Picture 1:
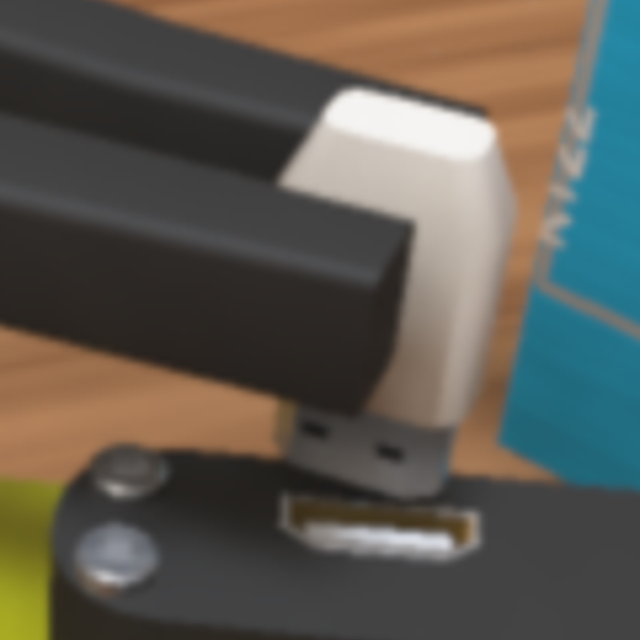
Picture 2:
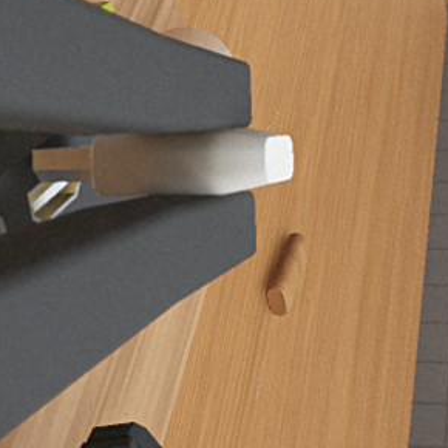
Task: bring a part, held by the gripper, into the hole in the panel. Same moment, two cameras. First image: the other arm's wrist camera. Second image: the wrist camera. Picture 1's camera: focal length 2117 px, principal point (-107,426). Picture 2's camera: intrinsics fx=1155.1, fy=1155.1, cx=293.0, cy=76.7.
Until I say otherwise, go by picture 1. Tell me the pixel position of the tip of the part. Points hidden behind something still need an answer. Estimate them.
(355,466)
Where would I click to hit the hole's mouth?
(379,528)
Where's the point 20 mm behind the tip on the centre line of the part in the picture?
(387,263)
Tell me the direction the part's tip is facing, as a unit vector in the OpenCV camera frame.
[0.02, 0.77, 0.64]
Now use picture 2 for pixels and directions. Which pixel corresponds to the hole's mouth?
(57,191)
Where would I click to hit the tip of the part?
(57,164)
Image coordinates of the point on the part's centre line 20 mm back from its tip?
(192,160)
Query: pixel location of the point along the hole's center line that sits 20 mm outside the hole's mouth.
(188,189)
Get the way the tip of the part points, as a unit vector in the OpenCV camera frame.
[-0.96, 0.04, 0.28]
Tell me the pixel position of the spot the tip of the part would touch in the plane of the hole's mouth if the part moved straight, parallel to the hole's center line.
(43,164)
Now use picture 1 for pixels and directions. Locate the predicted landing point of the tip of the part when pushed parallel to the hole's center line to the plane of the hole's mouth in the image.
(352,485)
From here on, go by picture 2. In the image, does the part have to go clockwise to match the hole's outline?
No.
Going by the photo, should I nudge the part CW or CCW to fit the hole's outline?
Nudge it 19° CCW.
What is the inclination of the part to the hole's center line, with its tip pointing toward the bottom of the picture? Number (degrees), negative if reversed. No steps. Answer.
0
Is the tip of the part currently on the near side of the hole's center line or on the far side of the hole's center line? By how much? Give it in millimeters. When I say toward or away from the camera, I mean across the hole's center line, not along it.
near side, 3.8 mm
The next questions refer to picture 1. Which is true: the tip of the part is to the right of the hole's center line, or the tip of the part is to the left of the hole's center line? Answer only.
left
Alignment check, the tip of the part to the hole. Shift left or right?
right
